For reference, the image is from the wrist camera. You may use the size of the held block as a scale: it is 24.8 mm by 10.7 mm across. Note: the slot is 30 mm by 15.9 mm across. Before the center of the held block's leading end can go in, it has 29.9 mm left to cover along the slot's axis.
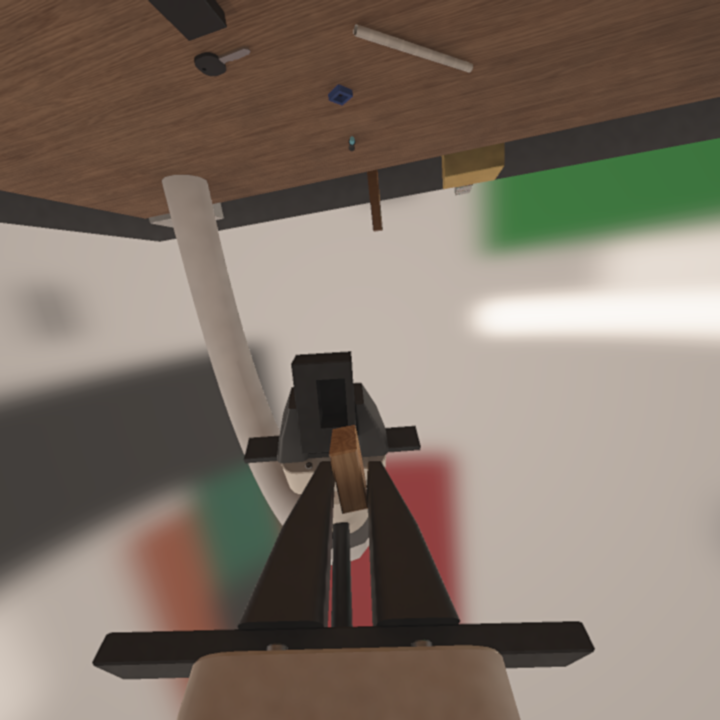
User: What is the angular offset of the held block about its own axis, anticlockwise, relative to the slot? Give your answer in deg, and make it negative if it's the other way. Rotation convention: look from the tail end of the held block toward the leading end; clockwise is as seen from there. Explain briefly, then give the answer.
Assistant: Across its leading end, its midline runs from (339, 453) to (358, 449)
Matched to the slot, that would run from (339, 451) to (358, 450)
So it's rolled about 8° anticlockwise
So: 8
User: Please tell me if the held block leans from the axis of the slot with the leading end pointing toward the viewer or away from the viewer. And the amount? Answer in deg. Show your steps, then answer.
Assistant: Leading end at (348, 451)
20 mm back along its center line: (349, 471)
If it were straight, that would be at (349, 479)
The difference has a component of 7.8 px toward the viewer
At about 2.04 px/mm, that's 7.8 / 2.04 = 3.8 mm
Its tail end leans asin(3.8 / 20) = 11° that way, so its leading end points away from the viewer
So: Away, 11°
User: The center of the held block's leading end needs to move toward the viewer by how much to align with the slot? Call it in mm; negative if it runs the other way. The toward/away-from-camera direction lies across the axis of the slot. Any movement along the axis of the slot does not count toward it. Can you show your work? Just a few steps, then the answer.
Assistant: Leading end at (348, 451), slot at (332, 404)
Gap along the axis ≈ 29.9 mm
Pushed straight in, it lands at (347, 420)
Its miss has a component of 16.2 px away from the viewer
Scale that way ≈ 1.59 px/mm
Offset = 16.2 / 1.59 = 10.2 mm
So: 10.2
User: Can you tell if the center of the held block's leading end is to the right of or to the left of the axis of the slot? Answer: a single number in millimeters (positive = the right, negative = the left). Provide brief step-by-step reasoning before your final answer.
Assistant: Leading end at (348, 451), slot at (332, 404)
Gap along the axis ≈ 29.9 mm
Pushed straight in, it lands at (347, 420)
Its miss has a component of 15.8 px to the right
Scale that way ≈ 1.76 px/mm
Offset = 15.8 / 1.76 = 9.0 mm
So: 9.0
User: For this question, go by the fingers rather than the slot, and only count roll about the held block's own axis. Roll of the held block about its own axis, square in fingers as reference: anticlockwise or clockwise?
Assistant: Anticlockwise
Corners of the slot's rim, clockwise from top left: (315, 380), (344, 378), (348, 426), (320, 428)
